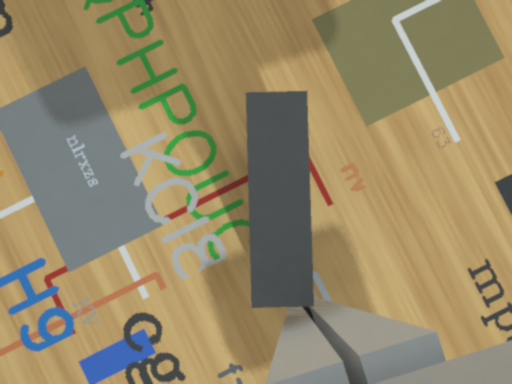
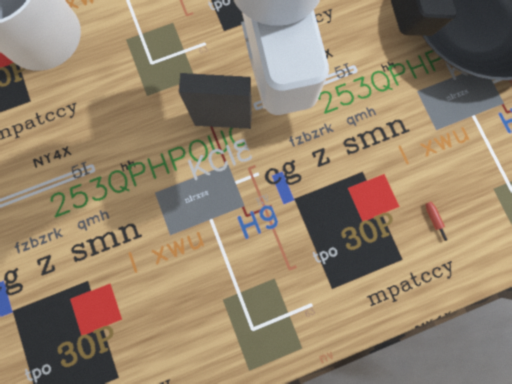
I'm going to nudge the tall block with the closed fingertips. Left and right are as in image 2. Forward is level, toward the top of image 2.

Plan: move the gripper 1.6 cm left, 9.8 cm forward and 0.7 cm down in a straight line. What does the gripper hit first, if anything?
Nothing
